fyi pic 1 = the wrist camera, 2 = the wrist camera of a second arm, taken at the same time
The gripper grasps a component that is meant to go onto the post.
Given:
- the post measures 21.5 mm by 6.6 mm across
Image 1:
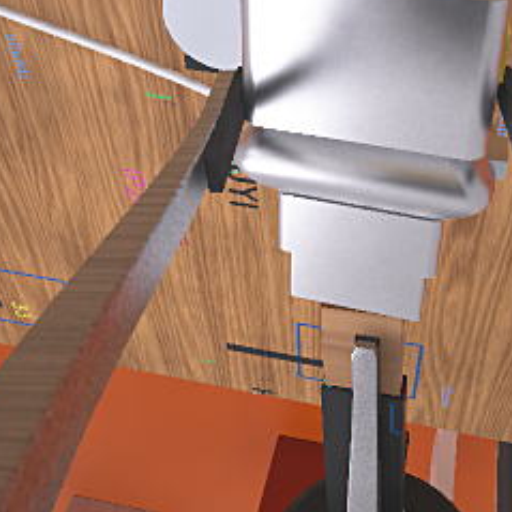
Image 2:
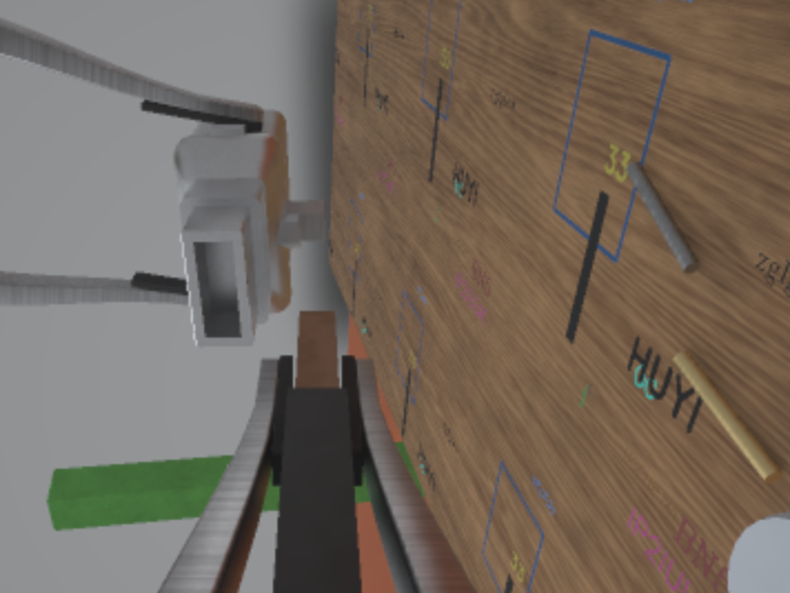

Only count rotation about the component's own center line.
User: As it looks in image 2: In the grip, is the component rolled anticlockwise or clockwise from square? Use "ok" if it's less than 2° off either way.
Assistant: anticlockwise
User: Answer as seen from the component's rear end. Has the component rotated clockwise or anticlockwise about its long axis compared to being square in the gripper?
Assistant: clockwise
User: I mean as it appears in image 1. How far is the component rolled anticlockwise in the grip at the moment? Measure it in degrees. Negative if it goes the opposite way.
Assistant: -12
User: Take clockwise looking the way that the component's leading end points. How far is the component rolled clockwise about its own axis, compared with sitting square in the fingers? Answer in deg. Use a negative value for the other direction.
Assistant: 12
